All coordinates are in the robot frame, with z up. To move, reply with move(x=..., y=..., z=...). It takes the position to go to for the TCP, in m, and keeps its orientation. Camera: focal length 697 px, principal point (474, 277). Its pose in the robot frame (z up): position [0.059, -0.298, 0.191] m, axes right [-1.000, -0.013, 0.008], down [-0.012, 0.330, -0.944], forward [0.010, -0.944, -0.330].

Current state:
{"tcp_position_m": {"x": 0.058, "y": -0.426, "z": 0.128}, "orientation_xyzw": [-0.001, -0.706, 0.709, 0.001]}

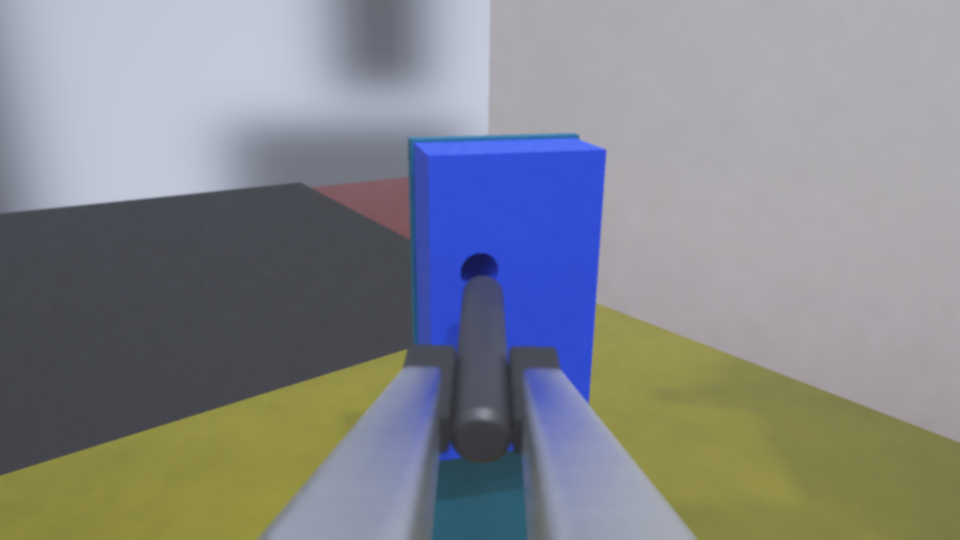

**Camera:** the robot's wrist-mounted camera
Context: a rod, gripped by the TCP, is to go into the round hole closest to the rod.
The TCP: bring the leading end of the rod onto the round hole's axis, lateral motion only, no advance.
move(x=0.056, y=-0.427, z=0.130)

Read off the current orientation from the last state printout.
[-0.001, -0.706, 0.709, 0.001]

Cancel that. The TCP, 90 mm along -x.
move(x=-0.032, y=-0.426, z=0.128)
